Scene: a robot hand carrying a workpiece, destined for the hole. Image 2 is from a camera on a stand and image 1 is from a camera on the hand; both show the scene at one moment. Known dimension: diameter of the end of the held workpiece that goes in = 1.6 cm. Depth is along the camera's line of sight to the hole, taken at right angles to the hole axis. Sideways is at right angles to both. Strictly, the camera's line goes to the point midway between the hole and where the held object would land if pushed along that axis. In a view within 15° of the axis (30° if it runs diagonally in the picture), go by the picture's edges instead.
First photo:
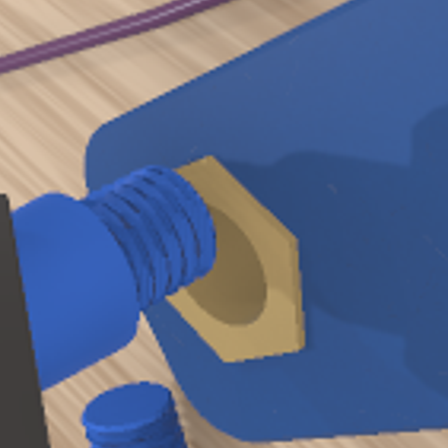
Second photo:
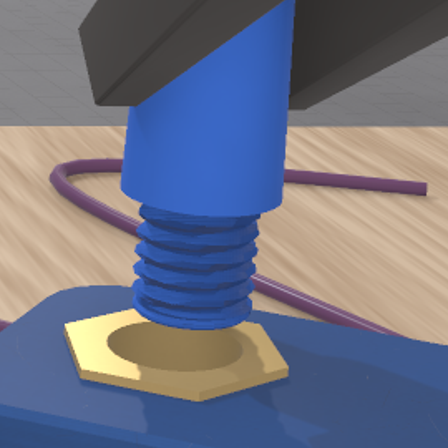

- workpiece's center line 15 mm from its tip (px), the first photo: (86, 268)
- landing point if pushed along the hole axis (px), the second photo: (189, 326)
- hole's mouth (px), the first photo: (215, 264)
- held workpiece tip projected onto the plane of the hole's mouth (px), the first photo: (187, 213)
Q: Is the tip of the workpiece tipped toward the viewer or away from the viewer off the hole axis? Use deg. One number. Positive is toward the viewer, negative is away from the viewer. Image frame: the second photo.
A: 0
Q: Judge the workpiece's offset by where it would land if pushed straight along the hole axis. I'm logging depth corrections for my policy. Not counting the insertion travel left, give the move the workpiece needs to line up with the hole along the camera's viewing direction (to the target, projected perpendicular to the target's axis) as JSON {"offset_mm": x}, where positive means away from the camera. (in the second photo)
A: {"offset_mm": -7}
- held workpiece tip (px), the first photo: (174, 220)
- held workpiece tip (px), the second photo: (191, 310)
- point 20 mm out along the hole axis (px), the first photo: (98, 332)
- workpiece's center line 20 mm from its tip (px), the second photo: (204, 162)
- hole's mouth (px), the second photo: (175, 345)
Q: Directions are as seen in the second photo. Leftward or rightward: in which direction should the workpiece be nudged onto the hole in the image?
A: Leftward
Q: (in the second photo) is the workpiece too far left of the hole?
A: no
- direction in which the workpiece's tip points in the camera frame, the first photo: [0.79, -0.33, 0.53]
